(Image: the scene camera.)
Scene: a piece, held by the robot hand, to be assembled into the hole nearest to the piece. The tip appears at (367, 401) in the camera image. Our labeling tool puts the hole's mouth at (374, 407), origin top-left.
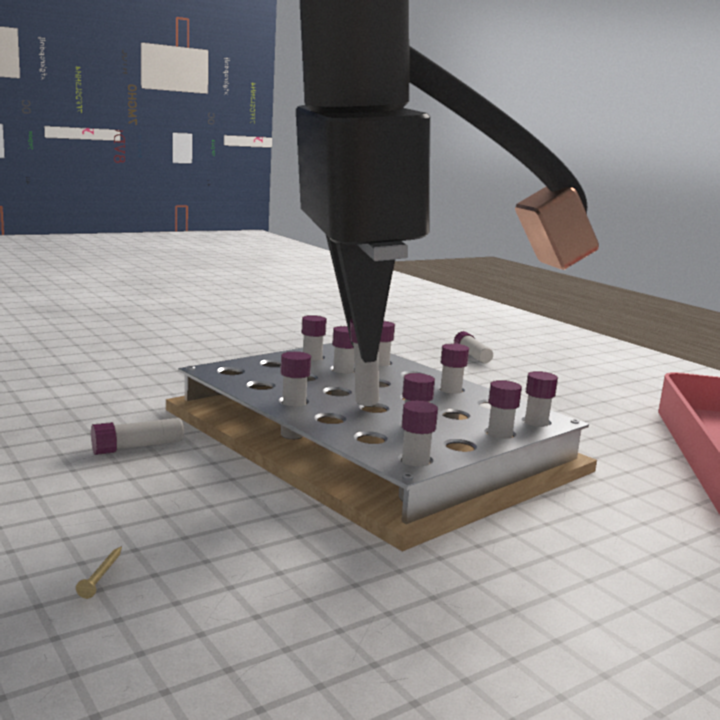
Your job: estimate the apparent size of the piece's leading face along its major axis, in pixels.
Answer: 21 px
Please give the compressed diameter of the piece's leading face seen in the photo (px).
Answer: 9 px
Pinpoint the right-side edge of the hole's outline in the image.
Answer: (387, 408)
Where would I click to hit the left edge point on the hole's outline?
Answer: (361, 406)
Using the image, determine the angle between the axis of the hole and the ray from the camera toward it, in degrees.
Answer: 70°
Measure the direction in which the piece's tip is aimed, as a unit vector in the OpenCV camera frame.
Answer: [0.03, 0.93, 0.36]
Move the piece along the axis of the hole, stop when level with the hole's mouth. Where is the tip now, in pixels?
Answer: (366, 407)
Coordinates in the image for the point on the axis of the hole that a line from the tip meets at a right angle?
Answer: (374, 401)
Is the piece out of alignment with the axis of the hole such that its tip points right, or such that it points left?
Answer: right
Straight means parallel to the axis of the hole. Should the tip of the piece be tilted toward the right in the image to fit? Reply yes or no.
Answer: no
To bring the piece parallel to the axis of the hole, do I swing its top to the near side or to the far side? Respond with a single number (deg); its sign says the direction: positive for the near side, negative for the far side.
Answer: -5
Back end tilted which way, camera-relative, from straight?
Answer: Toward the camera.
